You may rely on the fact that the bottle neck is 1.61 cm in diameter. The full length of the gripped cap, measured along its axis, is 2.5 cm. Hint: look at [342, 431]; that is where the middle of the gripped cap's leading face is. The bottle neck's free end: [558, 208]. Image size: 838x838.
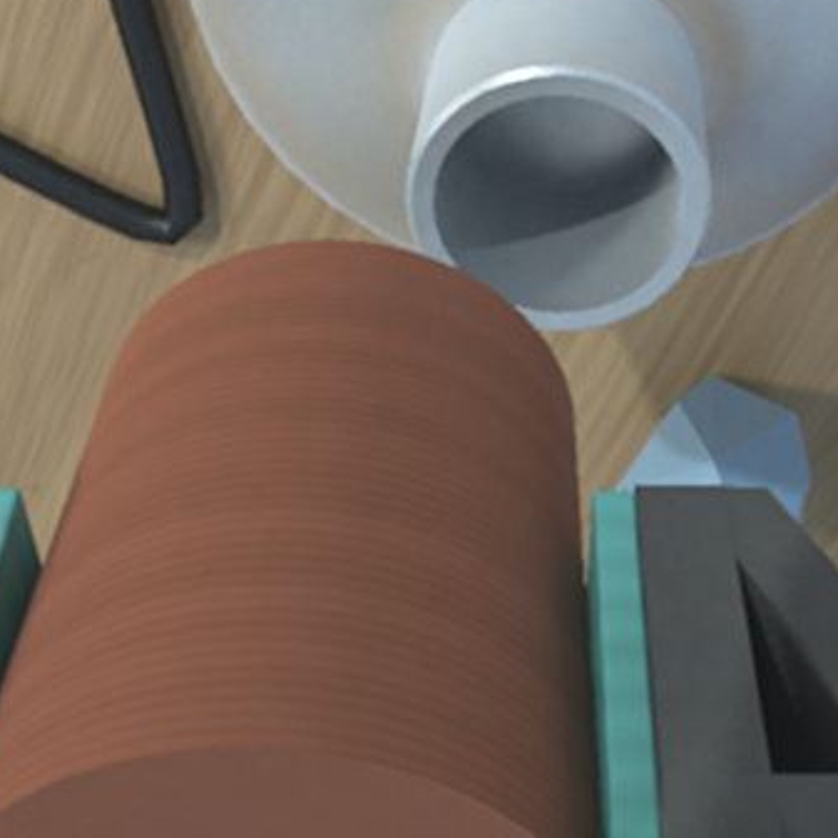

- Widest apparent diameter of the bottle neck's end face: 306 px
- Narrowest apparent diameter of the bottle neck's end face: 264 px
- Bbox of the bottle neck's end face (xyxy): [405, 69, 711, 334]
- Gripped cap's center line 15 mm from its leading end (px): [304, 713]
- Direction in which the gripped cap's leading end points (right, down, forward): [-0.01, -0.54, 0.84]
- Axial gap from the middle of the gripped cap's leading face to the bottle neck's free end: 19 mm
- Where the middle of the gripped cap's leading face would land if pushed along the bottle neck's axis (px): [394, 204]
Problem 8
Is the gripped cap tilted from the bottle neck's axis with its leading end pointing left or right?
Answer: Left
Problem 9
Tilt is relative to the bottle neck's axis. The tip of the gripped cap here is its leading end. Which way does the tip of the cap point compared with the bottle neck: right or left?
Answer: Left
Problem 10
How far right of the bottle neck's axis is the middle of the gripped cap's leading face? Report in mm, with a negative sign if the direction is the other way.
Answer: -9
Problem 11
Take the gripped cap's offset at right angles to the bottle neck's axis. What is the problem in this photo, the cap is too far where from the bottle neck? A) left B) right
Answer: A
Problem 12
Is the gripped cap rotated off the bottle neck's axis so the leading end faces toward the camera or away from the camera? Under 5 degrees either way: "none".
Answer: none
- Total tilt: 3 degrees
